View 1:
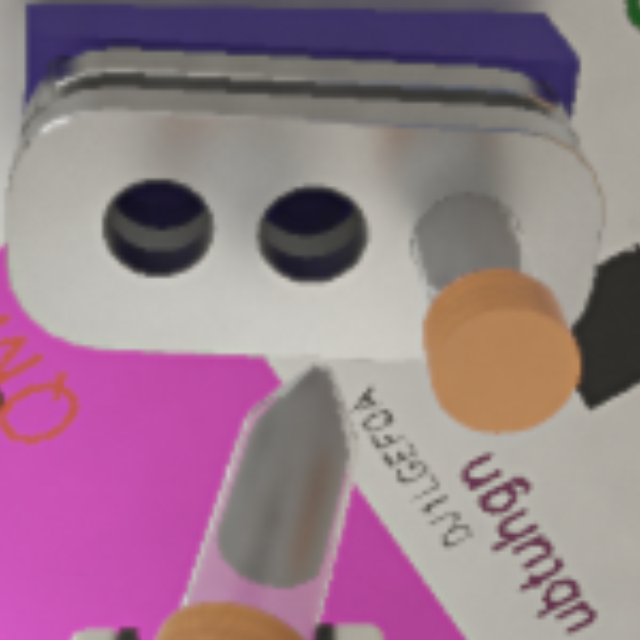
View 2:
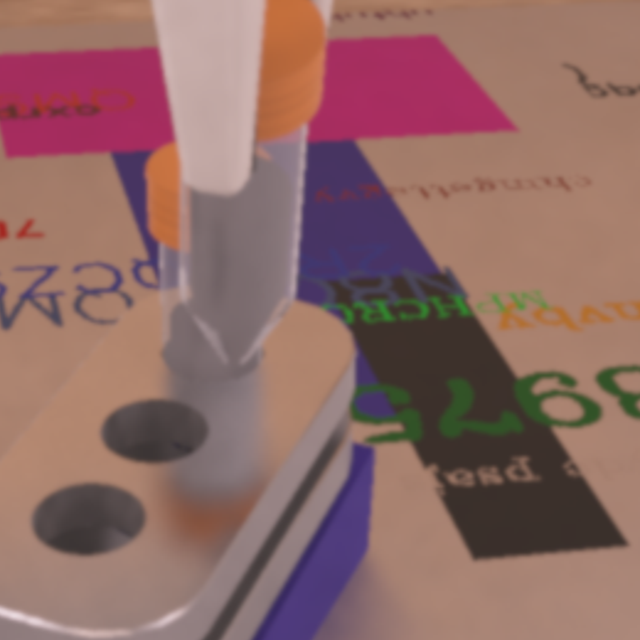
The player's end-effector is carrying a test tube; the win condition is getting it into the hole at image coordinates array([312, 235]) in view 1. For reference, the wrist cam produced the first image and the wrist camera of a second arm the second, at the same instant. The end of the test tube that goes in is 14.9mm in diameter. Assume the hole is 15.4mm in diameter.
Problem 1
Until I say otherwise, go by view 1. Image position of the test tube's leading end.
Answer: [320, 372]
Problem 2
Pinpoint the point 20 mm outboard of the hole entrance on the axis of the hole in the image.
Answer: [322, 313]
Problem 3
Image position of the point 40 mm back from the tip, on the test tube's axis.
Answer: [253, 606]
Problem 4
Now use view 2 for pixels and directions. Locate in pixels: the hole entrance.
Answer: [154, 430]
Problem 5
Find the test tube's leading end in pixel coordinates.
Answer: [235, 354]
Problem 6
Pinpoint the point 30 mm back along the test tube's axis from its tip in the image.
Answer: [240, 197]
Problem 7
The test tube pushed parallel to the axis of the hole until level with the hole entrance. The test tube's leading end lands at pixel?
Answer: [235, 445]
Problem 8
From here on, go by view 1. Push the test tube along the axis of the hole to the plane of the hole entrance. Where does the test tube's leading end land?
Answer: [313, 311]
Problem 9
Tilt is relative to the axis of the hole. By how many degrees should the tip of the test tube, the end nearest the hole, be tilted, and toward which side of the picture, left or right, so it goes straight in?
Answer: 15° to the left
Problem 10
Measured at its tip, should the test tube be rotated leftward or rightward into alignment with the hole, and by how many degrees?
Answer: Leftward, 15°
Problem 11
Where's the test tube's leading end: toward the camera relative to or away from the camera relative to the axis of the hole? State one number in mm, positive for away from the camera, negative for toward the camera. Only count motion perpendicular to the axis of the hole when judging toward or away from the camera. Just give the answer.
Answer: 12.0
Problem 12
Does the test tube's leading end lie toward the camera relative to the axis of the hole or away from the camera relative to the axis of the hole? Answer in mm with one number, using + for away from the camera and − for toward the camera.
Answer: 12.0
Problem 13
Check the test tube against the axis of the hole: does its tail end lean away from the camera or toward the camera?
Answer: Away
